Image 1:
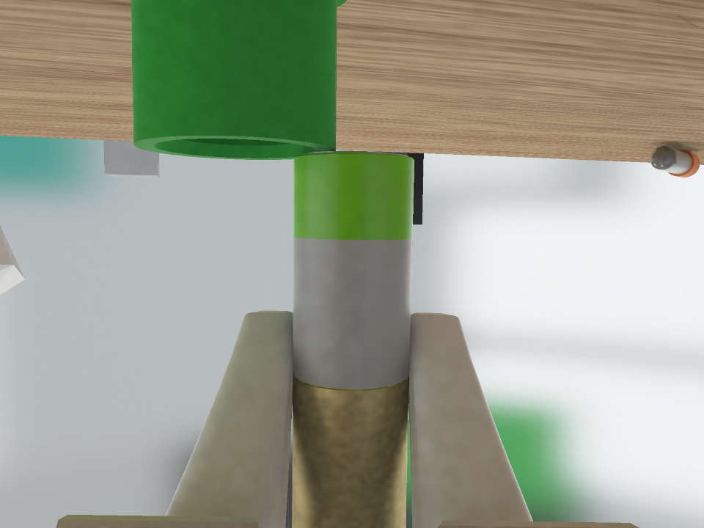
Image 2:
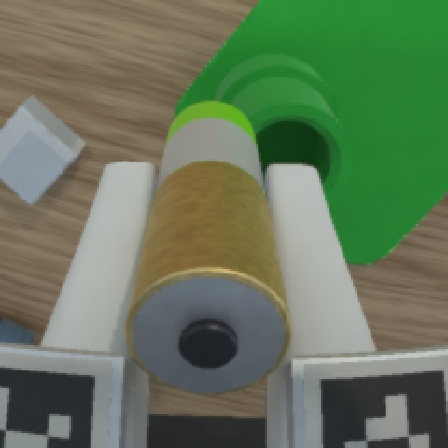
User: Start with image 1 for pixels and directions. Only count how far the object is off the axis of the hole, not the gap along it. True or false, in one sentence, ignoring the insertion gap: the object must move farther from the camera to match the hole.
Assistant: False, it must not move farther from the camera.
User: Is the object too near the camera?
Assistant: No
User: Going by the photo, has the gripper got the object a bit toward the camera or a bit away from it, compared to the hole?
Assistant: A bit away from the camera, 2.8 mm.
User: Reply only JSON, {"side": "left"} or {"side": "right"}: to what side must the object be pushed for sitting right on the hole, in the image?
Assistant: {"side": "left"}
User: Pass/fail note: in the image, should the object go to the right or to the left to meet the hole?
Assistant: To the left
